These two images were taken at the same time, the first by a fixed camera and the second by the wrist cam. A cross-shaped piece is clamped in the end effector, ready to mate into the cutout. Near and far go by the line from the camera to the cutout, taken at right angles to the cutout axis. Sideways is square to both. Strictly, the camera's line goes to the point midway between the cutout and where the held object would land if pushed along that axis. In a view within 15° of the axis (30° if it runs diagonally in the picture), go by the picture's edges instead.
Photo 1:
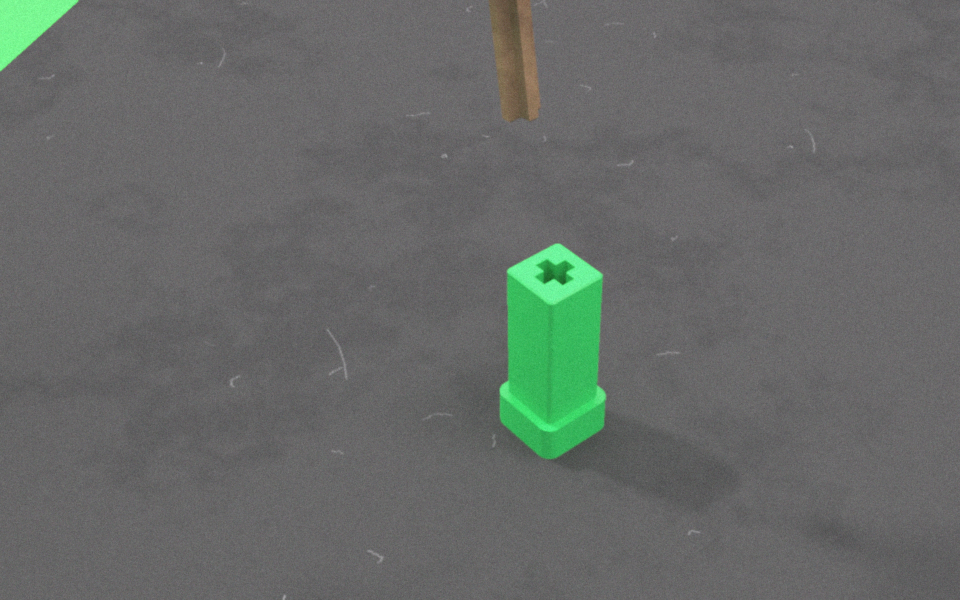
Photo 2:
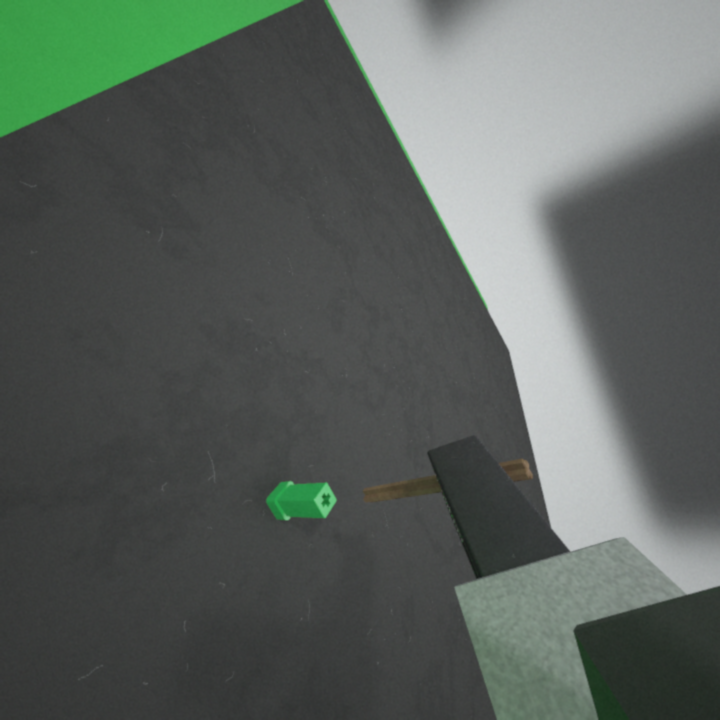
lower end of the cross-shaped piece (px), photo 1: [521, 115]
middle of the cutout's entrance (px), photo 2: [326, 500]
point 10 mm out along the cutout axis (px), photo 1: [555, 233]
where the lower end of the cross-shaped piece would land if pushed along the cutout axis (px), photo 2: [318, 496]
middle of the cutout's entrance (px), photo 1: [554, 272]
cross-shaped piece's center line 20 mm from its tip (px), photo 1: [511, 16]
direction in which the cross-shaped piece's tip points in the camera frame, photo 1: [0.12, 0.82, 0.56]
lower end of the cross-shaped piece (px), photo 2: [366, 495]
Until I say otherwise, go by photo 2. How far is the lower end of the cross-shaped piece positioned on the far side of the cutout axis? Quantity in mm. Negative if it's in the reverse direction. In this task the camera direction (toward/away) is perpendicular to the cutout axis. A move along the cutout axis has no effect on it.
-7.0
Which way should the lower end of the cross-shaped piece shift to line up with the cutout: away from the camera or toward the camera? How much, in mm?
away, 7.0 mm
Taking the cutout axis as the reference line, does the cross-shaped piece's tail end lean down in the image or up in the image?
up
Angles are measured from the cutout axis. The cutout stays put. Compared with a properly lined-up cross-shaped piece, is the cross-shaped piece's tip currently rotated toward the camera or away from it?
The tip is rotated 6° away from the camera.
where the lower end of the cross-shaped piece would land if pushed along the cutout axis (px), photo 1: [522, 264]
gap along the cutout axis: 36.5 mm
